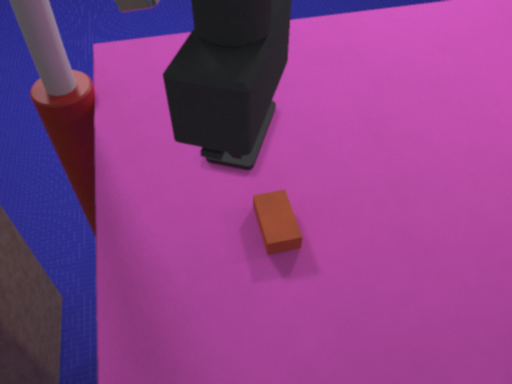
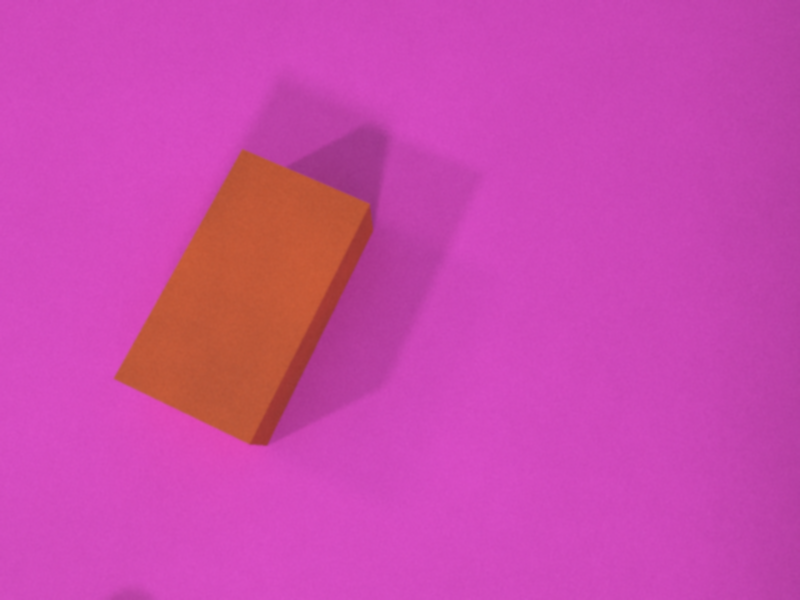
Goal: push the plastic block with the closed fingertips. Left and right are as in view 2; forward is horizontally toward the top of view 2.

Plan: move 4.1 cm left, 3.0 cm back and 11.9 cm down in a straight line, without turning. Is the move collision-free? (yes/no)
yes
